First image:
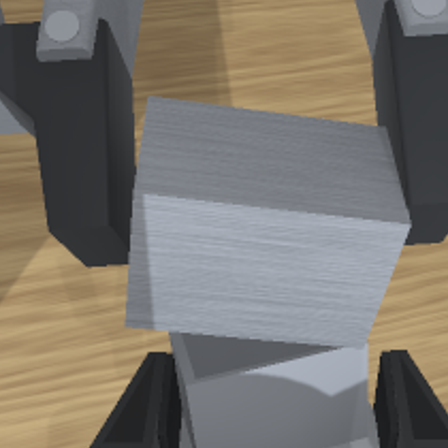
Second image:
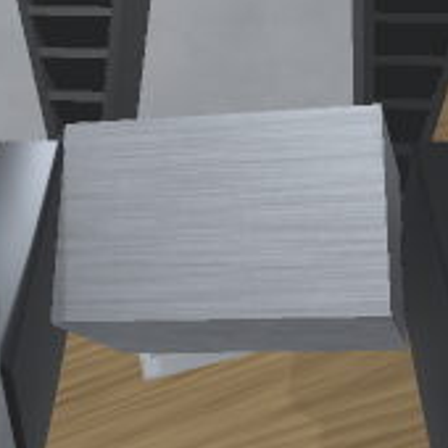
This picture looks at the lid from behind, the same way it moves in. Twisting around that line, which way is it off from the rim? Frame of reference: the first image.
Clockwise.
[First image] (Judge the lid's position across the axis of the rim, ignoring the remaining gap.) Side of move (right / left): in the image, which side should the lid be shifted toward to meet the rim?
Right
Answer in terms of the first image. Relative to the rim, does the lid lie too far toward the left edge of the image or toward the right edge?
It lies too far toward the left edge.
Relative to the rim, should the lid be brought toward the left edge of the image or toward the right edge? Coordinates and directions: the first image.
It should be brought toward the right edge.
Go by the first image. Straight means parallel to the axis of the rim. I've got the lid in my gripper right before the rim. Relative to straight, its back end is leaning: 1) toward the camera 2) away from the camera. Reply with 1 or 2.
1
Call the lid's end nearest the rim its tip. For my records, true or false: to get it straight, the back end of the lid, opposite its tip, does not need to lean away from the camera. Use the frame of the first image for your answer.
False
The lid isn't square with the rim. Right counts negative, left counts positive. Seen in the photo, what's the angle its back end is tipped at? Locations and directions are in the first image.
-13°
